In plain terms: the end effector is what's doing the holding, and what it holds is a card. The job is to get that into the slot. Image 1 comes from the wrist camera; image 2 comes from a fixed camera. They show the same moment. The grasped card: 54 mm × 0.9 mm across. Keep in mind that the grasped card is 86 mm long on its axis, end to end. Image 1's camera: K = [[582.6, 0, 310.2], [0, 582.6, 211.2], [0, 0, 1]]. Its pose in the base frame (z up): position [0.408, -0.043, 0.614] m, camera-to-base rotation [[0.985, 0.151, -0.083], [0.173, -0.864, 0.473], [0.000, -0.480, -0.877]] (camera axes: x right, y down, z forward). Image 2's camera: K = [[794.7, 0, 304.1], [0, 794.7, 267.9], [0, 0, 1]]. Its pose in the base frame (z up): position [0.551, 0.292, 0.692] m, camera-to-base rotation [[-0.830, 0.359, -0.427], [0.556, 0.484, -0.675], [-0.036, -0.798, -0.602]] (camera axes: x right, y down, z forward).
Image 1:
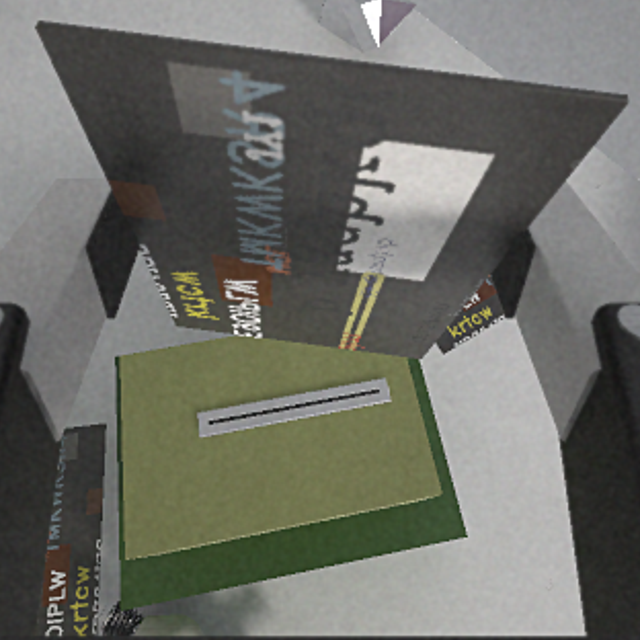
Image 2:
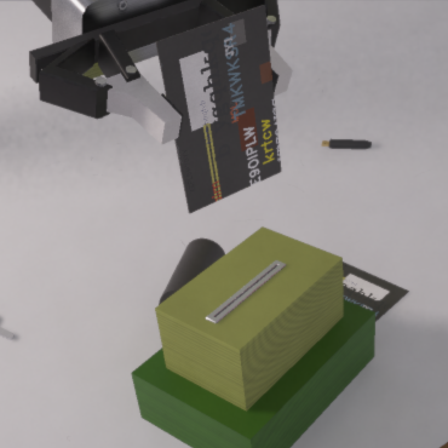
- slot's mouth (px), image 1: (294, 406)
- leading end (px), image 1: (298, 341)
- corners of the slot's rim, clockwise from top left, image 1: (211, 420), (375, 389), (376, 393), (211, 424)
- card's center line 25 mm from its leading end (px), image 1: (303, 300)
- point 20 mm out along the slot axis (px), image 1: (292, 393)
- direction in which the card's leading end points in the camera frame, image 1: [-0.05, 0.49, 0.87]
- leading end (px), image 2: (236, 192)
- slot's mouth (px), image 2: (247, 289)
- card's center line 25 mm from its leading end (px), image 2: (230, 148)
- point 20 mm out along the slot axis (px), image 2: (244, 259)
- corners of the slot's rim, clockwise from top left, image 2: (214, 315), (275, 265), (277, 265), (216, 315)
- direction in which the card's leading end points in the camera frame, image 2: [0.07, 0.77, 0.63]
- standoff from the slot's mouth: 63.6 mm
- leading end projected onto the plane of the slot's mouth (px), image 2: (246, 293)
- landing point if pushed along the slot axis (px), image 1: (302, 398)
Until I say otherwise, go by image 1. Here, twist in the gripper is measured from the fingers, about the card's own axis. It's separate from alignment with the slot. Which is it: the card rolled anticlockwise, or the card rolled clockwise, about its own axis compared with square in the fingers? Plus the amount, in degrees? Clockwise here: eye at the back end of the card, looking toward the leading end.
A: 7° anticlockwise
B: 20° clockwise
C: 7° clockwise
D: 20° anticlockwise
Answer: C
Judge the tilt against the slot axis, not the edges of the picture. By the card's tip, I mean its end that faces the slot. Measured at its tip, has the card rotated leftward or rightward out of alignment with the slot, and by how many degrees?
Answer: Leftward, 3°
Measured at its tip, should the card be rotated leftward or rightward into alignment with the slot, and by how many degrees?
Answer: Rightward, 3°
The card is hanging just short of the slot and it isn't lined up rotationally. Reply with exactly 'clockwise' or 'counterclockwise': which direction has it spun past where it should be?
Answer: clockwise
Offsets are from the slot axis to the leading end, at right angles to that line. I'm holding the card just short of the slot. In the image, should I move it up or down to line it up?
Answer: down
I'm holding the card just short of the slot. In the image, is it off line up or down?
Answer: up
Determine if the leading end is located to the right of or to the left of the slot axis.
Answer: right
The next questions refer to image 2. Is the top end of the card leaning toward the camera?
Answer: Yes
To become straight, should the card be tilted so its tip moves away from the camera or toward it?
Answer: It should be tilted so its tip moves toward the camera.
